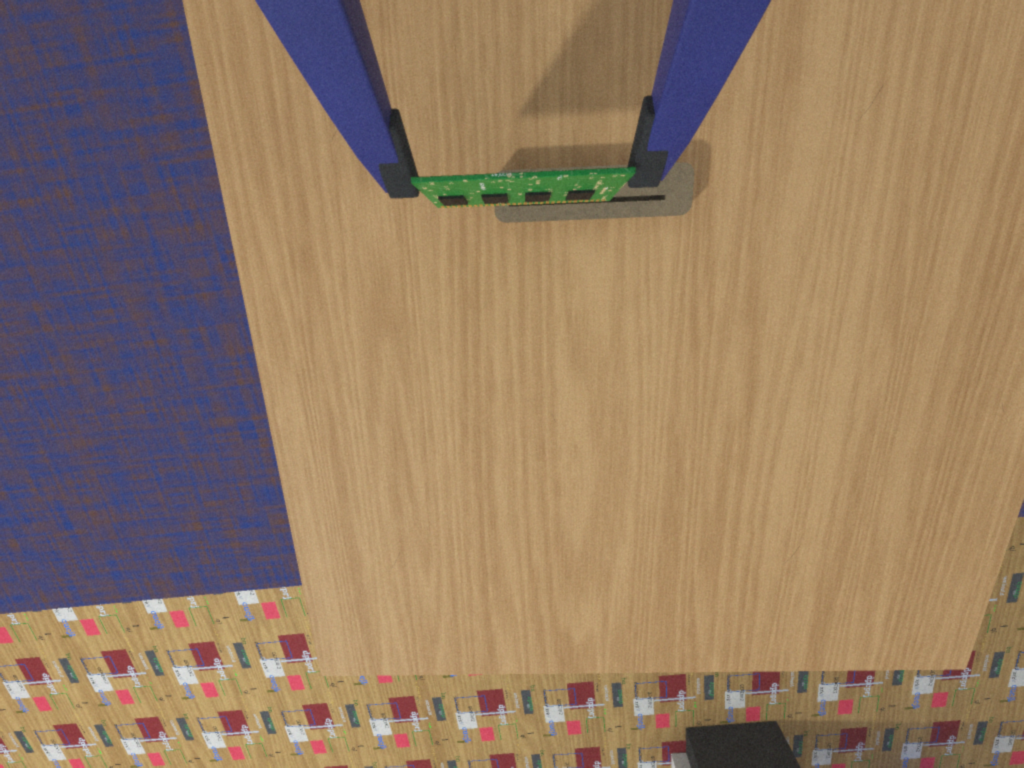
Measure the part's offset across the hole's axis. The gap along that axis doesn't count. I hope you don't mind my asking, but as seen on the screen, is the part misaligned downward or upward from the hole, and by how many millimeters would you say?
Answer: Downward, 2 mm

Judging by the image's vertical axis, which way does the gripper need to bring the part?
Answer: Up

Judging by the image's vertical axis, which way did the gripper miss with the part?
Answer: Down

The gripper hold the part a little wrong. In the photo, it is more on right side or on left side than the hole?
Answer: Left side

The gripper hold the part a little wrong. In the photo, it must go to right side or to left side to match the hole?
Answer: Right side

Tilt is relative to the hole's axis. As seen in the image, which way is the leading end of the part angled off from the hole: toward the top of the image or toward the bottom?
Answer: bottom
